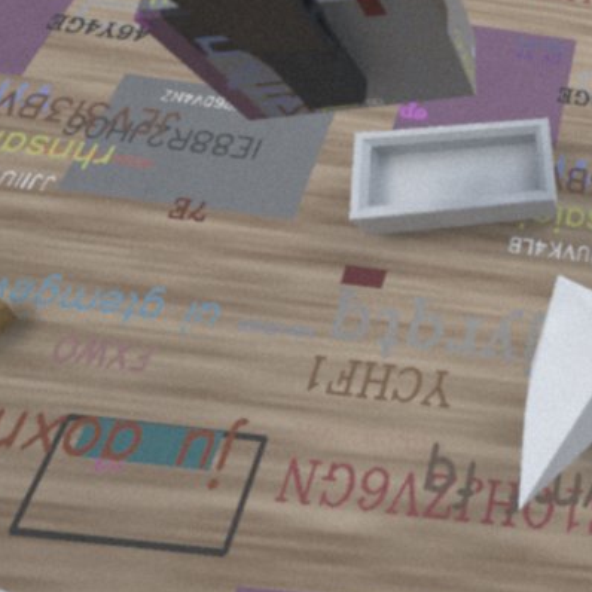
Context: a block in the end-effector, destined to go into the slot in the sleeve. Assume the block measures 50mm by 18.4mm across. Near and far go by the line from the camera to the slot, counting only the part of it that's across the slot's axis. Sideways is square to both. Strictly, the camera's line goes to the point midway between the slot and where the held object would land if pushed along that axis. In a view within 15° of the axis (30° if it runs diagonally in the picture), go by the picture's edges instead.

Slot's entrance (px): (454, 165)
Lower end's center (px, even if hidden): (369, 78)
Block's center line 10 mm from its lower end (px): (349, 49)
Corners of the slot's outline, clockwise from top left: (368, 143), (535, 130), (539, 187), (365, 204)
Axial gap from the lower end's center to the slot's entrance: 46.3 mm
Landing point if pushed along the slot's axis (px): (424, 162)

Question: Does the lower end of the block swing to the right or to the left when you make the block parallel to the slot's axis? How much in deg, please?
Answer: Left, 1.4°

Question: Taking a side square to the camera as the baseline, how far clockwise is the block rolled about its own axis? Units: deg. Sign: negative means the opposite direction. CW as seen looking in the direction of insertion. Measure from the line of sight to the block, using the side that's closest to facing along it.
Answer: +29.6

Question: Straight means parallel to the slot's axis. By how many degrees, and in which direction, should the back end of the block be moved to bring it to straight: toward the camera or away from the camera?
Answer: 5.8°, toward the camera

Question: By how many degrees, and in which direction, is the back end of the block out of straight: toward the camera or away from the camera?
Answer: 5.8°, away from the camera

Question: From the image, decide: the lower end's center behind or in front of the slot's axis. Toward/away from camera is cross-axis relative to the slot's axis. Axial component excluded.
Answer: Behind

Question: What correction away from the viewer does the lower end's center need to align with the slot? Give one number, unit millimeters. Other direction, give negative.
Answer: -5.7

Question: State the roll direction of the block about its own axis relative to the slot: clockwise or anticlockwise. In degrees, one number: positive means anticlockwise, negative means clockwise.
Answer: +0.1
